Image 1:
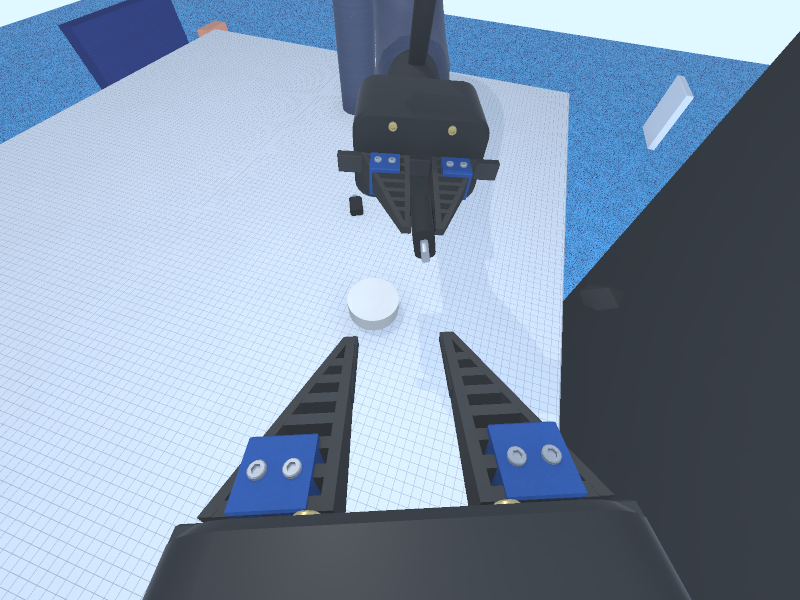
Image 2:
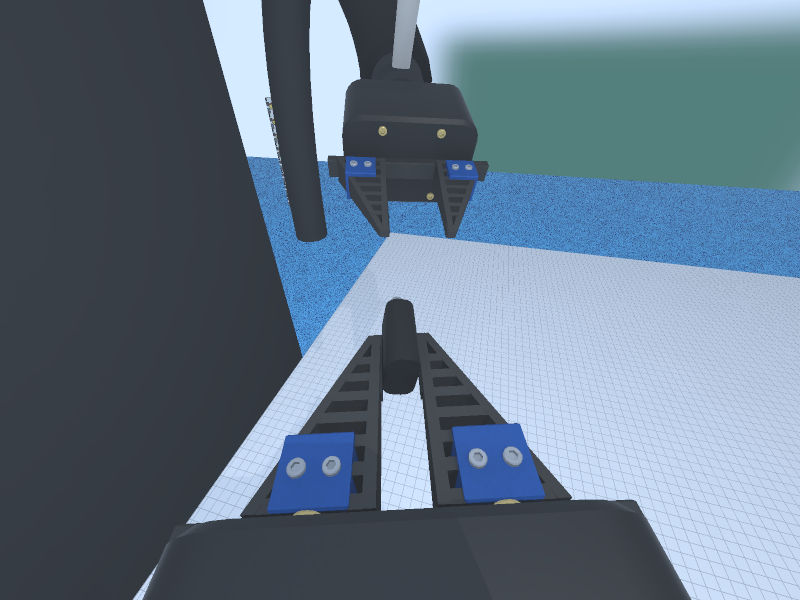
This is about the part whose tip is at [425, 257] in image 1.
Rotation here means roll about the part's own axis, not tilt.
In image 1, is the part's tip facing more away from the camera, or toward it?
toward
